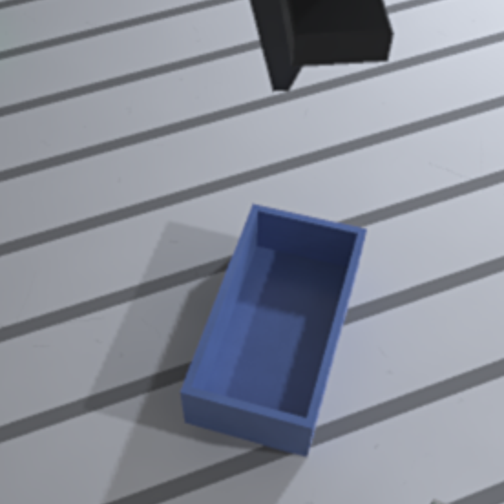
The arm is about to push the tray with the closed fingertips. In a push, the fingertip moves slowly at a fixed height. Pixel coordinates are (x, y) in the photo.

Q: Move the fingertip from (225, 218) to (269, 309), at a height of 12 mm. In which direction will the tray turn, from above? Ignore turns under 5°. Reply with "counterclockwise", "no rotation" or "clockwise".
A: clockwise
